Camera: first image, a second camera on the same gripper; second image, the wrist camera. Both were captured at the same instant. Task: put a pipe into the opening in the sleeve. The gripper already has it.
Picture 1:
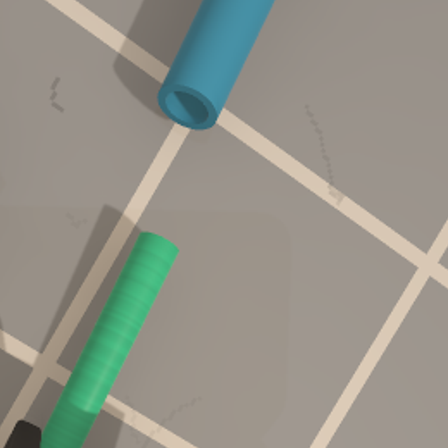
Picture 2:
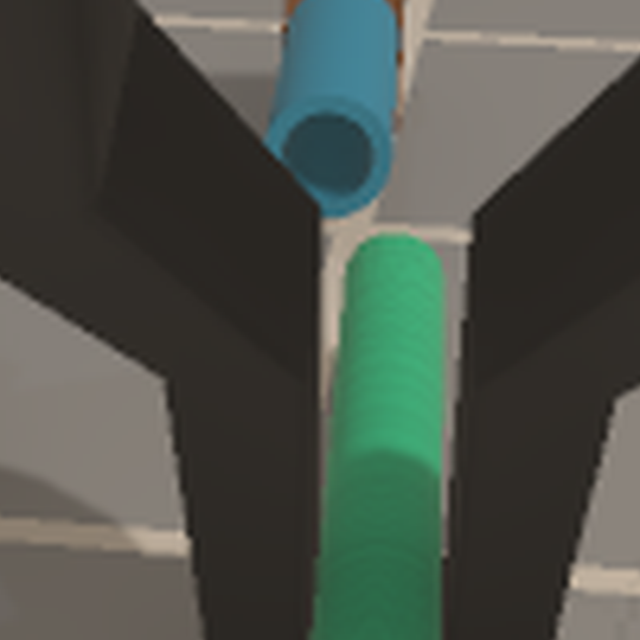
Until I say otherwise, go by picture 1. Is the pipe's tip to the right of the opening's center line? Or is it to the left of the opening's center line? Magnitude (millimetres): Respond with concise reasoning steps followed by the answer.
Tip at x=159, y=243, opening at x=186, y=108
Gap along the axis ≈ 19.8 mm
Pushed straight in, it lands at x=214, y=130
Its miss has a component of 34.1 px right
Scale that way ≈ 6.3 px/mm
Offset = 34.1 / 6.3 = 5.4 mm
Answer: right, 5.4 mm
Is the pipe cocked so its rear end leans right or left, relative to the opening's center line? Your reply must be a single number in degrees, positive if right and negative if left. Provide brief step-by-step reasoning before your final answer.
Tip at x=159, y=243
30 mm back along its center line: x=77, y=409
If it were straight, that would be at x=78, y=409
The difference has a component of 0.9 px left
At about 6.01 px/mm, that's 0.9 / 6.01 = 0.1 mm
Its rear end leans asin(0.1 / 30) = 0° that way
Answer: 0
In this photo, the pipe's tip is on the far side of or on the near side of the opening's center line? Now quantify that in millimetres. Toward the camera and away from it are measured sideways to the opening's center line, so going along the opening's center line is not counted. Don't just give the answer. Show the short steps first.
Picture 1: tip at x=159, y=243, opening at x=186, y=108
Picture 2: tip at x=393, y=278, opening at x=327, y=157
Let g be the gap along the axis, d the offset away from picture 1's camera, and s the offset to the right in picture 1
s ≈ 5.4 mm
In picture 1 it looks 18.1 mm out along the axis: 0.87 g + 0.49 d - 0.01 s = 18.1
In picture 2 it looks 7.7 mm out along the axis: 0.35 g + 0.91 d - 0.22 s = 7.7
Solving: g = 19.6 mm, d = 2.2 mm
Answer: far side, 2.2 mm
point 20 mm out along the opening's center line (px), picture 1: x=130, y=225
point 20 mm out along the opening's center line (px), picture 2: x=314, y=260
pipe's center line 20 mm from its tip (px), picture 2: x=387, y=419
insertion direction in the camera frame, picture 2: [0.07, -0.55, 0.83]
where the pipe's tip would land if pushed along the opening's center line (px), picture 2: x=398, y=175
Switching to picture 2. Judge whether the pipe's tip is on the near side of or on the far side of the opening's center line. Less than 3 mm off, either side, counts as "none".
none
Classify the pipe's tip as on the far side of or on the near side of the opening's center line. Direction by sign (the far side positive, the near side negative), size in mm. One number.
1.0
